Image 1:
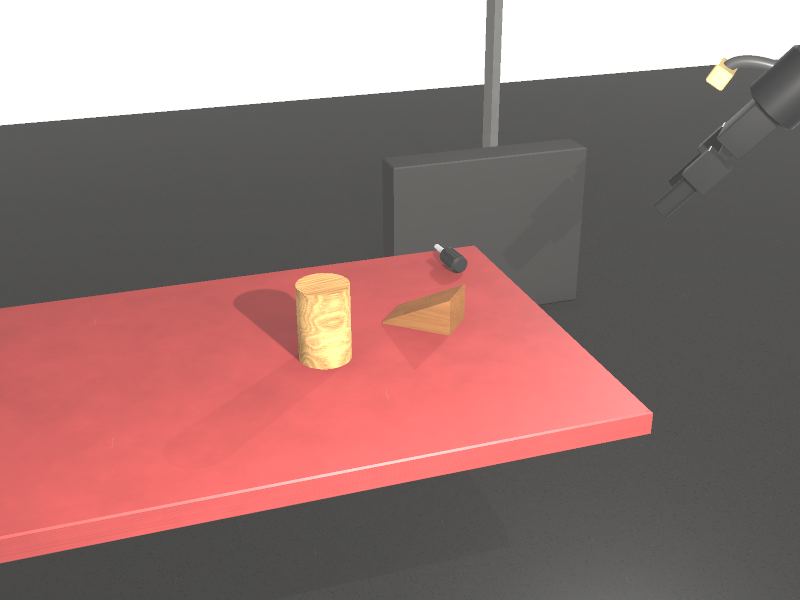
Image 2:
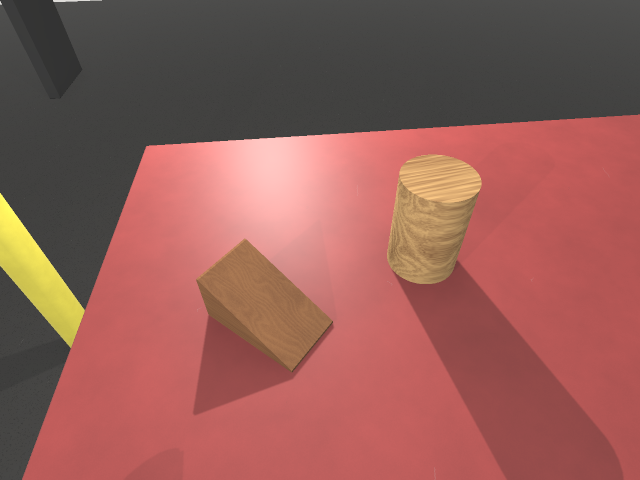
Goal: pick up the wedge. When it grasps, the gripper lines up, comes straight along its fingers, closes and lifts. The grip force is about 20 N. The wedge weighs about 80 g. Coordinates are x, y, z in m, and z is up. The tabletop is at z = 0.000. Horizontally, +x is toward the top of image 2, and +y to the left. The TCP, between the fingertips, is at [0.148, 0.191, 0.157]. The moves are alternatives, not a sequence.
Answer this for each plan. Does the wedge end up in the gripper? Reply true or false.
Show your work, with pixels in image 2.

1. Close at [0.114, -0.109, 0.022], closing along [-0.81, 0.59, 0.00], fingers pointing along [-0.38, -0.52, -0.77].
Open fingertips: [219, 335] and [291, 266]
Their height above the table: 0.022 m
Way in: clear.
The fingers overlap it by 0.043 m from their tips.
Width at the pads: 0.055 m
Once gripped, the pads press on it head-on.
Weight: about 80 g
Center of mass: [255, 299]
The pads can hold that.
Answer: true

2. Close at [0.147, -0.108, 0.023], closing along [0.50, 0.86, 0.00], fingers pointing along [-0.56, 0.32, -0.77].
Open fingertips: [223, 250] and [303, 286]
Their height above the table: 0.023 m
Way in: clear.
The fingers overlap it by 0.019 m from their tips.
They meet a corner or a slope.
That's too steep for friction to hold.
Answer: false

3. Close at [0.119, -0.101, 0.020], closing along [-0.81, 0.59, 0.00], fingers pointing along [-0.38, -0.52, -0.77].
Open fingertips: [211, 331] and [283, 263]
Their height above the table: 0.020 m
Way in: clear.
The fingers overlap it by 0.040 m from their tips.
Width at the pads: 0.055 m
Once gripped, the pads press on it head-on.
Weight: about 80 g
Center of mass: [255, 299]
The pads can hold that.
Answer: true

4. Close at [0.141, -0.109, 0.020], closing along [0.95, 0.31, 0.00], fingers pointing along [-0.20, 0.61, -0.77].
Open fingertips: [252, 241] and [274, 314]
Their height above the table: 0.020 m
Way in: a finger hits the wedge at [287, 316].
Answer: false

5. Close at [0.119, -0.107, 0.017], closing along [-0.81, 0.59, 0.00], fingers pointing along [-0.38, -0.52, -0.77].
Open fingertips: [220, 333] and [290, 265]
Their height above the table: 0.017 m
Way in: clear.
The fingers overlap it by 0.045 m from their tips.
Width at the pads: 0.055 m
Once gripped, the pads press on it head-on.
Weight: about 80 g
Center of mass: [255, 299]
The pads can hold that.
Answer: true

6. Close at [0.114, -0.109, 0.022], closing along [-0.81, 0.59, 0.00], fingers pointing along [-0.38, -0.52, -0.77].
Open fingertips: [220, 335] and [292, 266]
Their height above the table: 0.022 m
Way in: clear.
The fingers overlap it by 0.044 m from their tips.
Width at the pads: 0.055 m
Once gripped, the pads press on it head-on.
Weight: about 80 g
Center of mass: [255, 299]
The pads can hold that.
Answer: true
